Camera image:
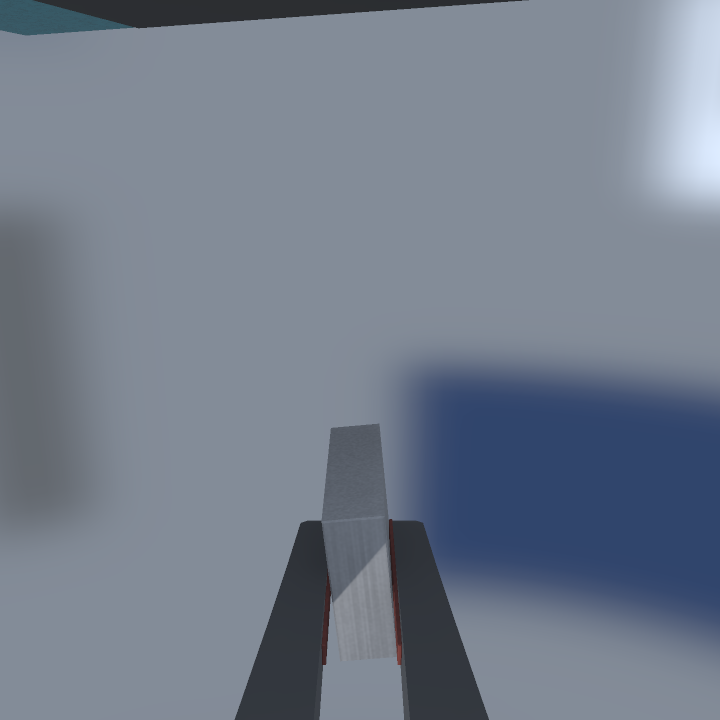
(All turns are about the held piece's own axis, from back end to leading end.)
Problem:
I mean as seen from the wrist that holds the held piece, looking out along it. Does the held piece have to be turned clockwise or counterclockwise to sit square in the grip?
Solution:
Clockwise
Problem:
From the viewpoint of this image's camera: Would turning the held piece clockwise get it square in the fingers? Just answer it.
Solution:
Yes
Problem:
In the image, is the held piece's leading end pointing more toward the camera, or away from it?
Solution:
Away
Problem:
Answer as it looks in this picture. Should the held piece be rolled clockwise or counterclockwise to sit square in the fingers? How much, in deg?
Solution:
Clockwise, 6°
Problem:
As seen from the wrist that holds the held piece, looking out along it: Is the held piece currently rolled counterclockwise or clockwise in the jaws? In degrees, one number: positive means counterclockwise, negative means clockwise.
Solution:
6
